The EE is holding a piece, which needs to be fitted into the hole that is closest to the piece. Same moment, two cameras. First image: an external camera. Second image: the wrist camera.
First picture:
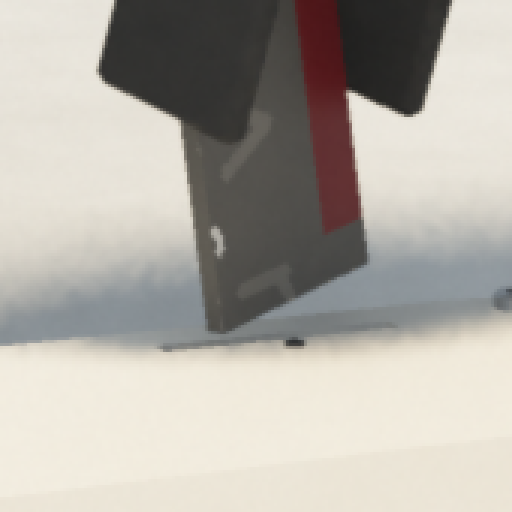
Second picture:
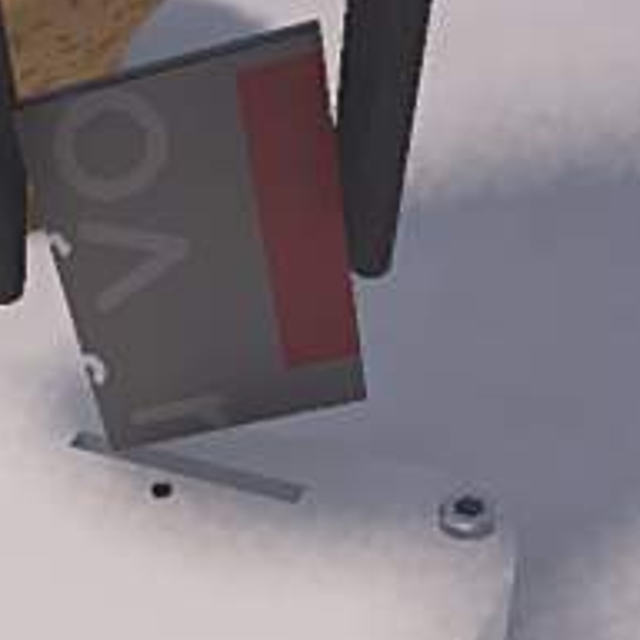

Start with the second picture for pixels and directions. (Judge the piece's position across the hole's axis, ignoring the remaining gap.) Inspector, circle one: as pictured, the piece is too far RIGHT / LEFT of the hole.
Right
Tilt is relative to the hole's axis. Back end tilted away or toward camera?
away
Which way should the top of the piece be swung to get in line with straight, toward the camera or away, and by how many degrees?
Toward the camera, 3.5°
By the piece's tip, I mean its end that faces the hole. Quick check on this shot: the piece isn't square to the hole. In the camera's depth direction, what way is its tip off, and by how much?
Toward the camera, 3.5°
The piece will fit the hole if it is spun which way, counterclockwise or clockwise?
clockwise
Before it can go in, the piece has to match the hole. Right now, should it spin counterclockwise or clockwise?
clockwise
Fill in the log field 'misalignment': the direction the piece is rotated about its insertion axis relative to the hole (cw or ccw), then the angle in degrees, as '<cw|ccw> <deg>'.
ccw 30.0
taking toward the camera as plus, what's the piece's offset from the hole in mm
-2 mm
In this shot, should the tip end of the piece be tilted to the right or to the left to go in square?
It should be tilted to the left.
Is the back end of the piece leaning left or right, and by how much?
Left, 6.2°
